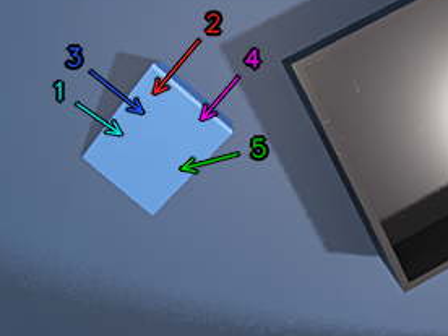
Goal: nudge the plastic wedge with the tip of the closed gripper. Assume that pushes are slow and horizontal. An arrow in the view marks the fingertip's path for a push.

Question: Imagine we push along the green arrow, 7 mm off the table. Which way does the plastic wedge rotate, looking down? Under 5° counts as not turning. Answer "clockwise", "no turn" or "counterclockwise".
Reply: clockwise
